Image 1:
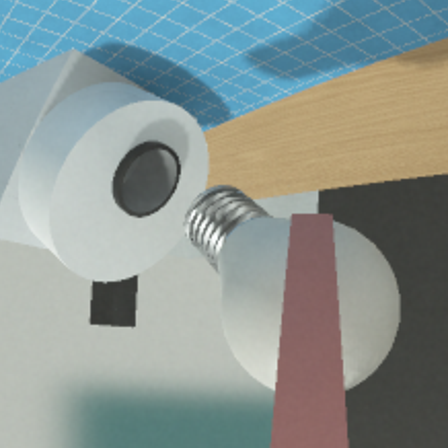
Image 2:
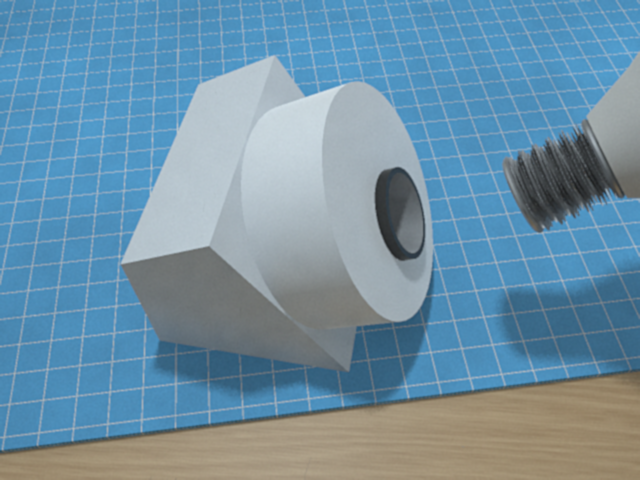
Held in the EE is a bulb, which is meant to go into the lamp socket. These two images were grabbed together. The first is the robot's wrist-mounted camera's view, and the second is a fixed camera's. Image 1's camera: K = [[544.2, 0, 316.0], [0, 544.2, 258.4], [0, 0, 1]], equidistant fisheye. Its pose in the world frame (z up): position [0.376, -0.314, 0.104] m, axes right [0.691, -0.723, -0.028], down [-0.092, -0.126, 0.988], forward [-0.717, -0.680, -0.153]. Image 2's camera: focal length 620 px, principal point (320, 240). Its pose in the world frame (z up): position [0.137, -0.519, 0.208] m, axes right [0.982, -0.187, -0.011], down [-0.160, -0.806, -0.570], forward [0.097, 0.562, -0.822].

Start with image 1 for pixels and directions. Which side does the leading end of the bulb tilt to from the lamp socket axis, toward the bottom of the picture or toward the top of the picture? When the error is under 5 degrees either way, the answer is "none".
Up
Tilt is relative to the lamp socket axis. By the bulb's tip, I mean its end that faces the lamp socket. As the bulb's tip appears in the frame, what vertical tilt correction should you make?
Tip tilted down
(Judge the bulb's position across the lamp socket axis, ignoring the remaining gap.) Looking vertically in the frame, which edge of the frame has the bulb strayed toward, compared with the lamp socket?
The top edge
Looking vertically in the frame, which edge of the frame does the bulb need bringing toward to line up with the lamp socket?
The bottom edge
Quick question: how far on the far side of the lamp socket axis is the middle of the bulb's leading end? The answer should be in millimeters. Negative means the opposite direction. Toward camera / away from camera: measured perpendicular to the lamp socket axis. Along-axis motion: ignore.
0.5
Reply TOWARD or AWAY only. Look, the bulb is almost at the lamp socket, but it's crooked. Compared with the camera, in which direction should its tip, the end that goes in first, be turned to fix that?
TOWARD
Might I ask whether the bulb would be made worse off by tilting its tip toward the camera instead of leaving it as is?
No
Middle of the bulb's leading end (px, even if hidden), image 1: (215, 215)
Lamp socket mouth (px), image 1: (150, 181)
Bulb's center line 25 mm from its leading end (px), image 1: (252, 251)
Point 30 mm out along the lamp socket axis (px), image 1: (199, 212)
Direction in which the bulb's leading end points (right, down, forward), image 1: [-0.60, -0.51, 0.62]
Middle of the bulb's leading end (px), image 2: (520, 196)
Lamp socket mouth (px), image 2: (406, 212)
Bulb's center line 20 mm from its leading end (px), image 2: (585, 166)
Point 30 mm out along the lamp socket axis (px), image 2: (496, 194)
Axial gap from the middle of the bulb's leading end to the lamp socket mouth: 36.6 mm
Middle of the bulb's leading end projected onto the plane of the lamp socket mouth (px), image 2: (409, 218)
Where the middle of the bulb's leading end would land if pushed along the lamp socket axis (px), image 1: (153, 177)
